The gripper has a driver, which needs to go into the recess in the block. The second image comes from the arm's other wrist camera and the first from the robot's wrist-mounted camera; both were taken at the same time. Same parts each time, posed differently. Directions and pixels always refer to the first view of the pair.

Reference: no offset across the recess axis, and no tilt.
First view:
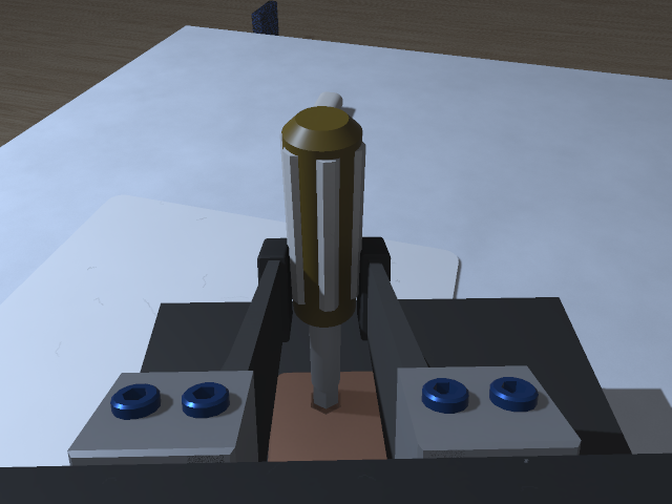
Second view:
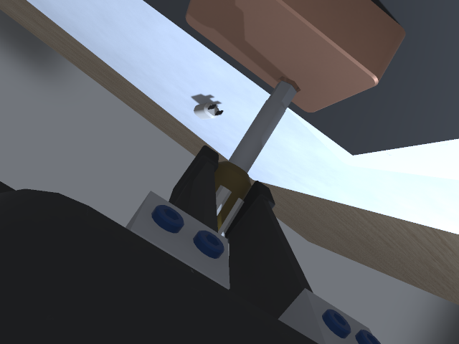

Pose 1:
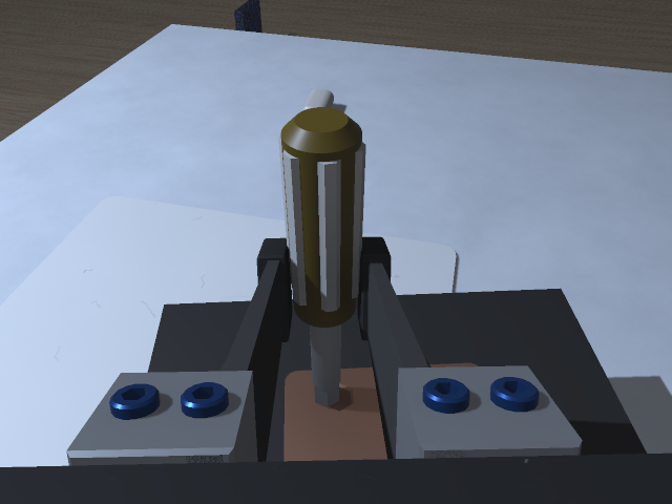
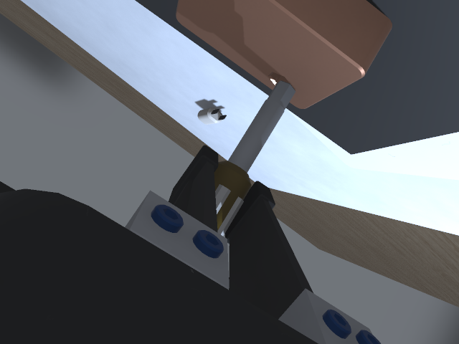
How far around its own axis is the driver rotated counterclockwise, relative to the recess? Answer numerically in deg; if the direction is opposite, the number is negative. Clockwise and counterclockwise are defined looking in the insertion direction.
1
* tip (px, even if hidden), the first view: (326, 396)

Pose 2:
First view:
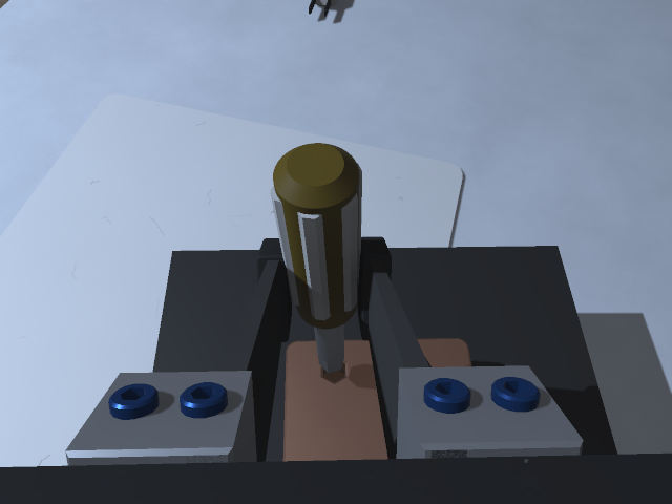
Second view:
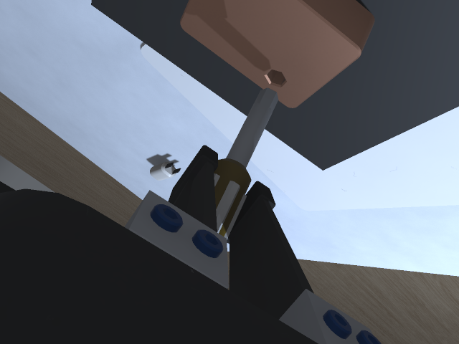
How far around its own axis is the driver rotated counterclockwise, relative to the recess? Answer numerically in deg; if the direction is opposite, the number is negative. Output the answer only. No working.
-17
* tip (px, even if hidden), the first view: (331, 361)

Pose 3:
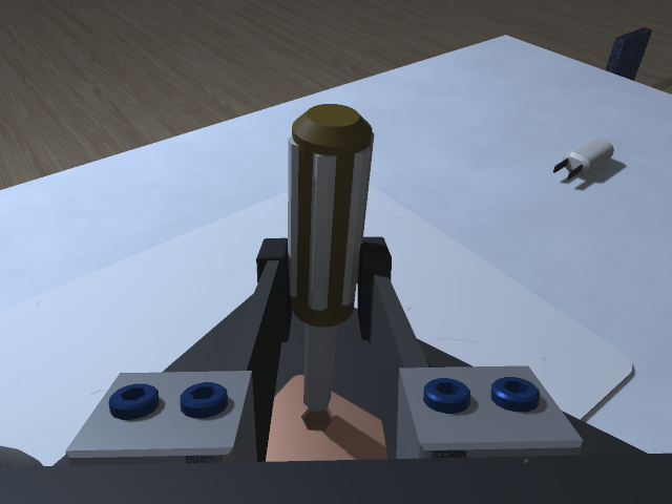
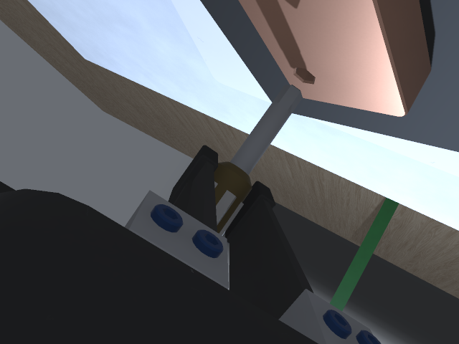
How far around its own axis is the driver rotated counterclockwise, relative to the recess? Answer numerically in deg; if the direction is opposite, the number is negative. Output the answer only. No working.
18
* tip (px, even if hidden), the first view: (317, 401)

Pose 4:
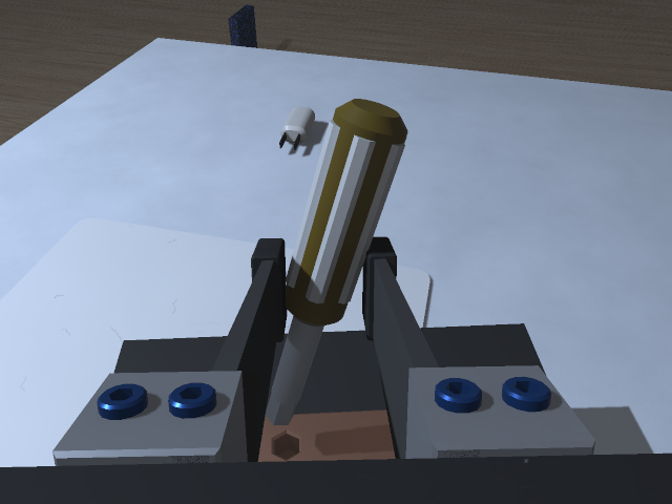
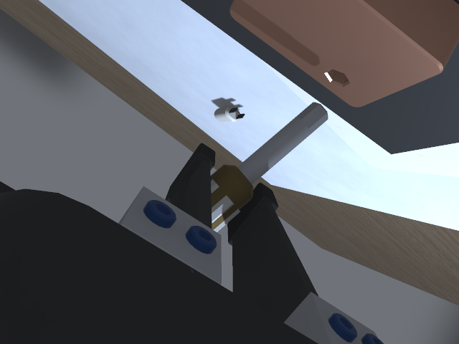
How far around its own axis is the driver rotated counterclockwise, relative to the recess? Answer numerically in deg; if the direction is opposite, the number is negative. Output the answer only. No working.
-22
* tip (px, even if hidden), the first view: (278, 416)
